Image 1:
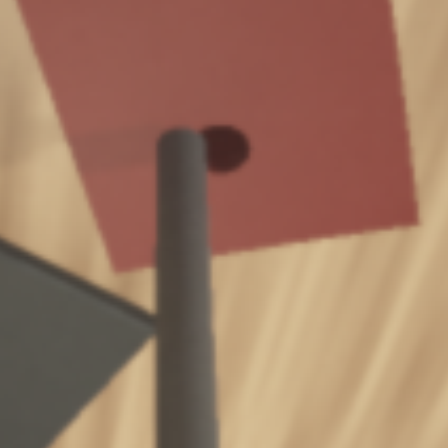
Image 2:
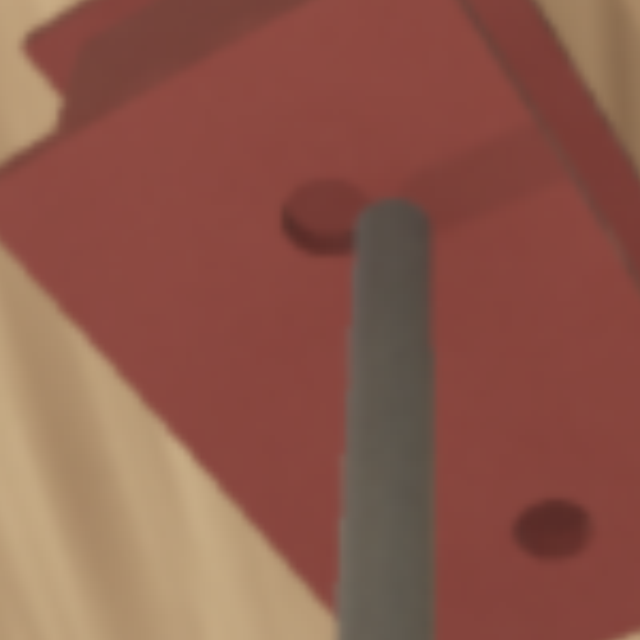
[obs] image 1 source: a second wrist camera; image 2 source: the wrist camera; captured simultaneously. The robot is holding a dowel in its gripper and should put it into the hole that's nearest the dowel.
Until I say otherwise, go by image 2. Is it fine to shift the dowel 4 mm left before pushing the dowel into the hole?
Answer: Yes. It's already straight, so go ahead.
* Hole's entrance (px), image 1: (220, 149)
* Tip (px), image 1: (180, 147)
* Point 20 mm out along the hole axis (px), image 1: (225, 290)
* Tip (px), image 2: (394, 230)
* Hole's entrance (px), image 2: (328, 218)
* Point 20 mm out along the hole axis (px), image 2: (317, 431)
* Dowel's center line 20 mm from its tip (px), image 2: (389, 452)
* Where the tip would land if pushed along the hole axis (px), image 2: (394, 217)
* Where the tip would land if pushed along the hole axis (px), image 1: (180, 139)
